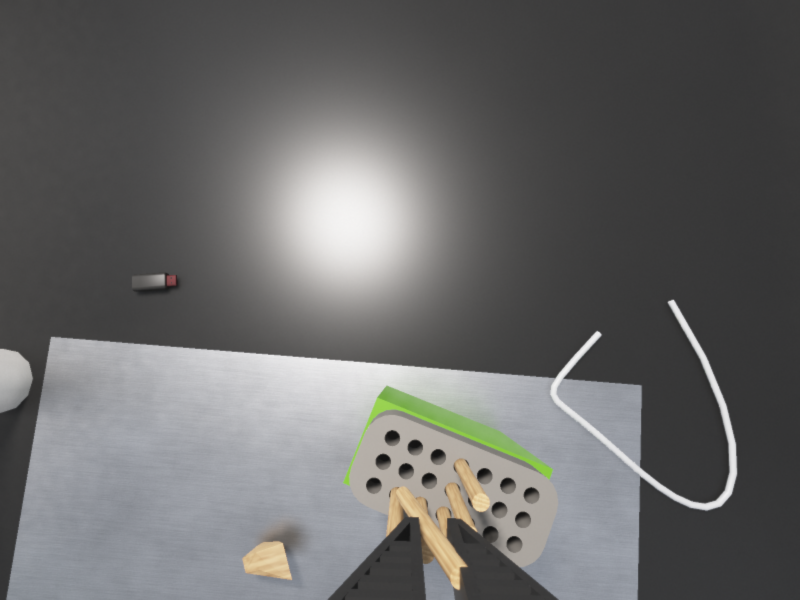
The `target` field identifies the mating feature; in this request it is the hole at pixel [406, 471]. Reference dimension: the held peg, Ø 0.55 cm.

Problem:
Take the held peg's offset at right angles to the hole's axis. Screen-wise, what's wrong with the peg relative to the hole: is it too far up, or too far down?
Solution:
It's too far down on the screen.
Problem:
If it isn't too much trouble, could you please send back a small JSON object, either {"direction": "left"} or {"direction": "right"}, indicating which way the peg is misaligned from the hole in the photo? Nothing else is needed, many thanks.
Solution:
{"direction": "left"}
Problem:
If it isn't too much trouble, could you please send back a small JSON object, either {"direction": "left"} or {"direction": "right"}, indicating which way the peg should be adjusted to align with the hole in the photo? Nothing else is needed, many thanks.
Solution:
{"direction": "right"}
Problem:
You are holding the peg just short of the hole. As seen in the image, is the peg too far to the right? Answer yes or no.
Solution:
No
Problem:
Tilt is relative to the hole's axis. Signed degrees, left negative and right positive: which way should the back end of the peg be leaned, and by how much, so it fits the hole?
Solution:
-11°
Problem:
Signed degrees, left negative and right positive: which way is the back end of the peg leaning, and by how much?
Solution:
+11°
